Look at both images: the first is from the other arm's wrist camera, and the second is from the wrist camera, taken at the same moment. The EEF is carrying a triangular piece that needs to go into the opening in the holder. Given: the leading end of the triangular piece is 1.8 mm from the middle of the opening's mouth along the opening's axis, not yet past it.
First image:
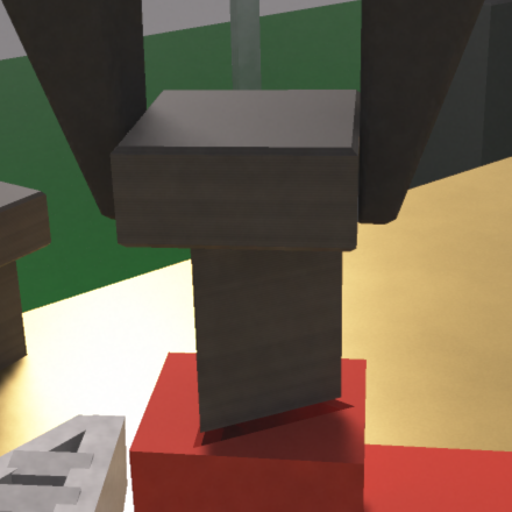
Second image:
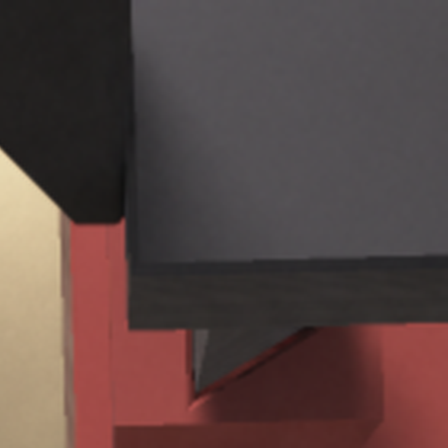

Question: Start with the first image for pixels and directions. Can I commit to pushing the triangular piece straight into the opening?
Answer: Yes. It's lined up and straight, so slide it straight in.
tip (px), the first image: [254, 393]
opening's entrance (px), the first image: [255, 401]
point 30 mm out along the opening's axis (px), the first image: [251, 252]
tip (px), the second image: [246, 298]
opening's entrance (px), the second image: [245, 303]
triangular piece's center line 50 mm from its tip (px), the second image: [303, 100]
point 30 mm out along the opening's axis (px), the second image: [274, 204]
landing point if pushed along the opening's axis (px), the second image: [245, 303]
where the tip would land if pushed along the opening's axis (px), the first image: [255, 401]
